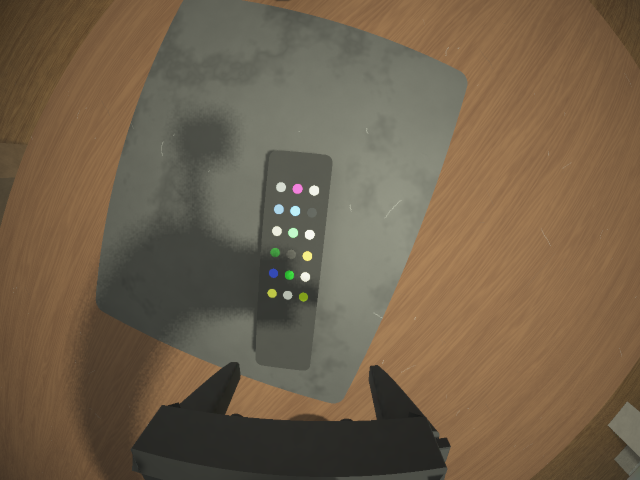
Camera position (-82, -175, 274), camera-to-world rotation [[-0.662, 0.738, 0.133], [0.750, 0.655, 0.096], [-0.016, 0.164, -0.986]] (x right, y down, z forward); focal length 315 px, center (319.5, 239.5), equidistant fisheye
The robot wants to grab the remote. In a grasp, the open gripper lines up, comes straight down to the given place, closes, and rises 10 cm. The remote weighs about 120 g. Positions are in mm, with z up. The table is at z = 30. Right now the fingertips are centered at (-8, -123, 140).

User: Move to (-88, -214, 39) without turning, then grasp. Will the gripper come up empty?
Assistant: Yes
